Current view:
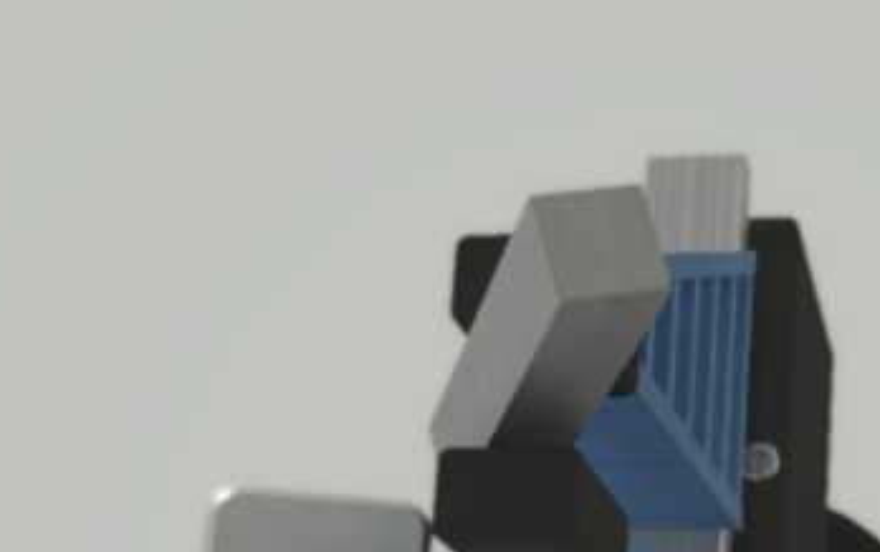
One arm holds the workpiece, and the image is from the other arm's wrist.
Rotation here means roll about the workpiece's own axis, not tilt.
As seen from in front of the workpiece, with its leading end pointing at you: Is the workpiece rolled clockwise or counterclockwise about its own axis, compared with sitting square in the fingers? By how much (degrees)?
Counterclockwise, 18°

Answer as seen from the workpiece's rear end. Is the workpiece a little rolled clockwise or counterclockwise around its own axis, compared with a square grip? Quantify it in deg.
Clockwise, 18°

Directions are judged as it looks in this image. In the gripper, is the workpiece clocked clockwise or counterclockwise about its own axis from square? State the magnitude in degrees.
Counterclockwise, 18°
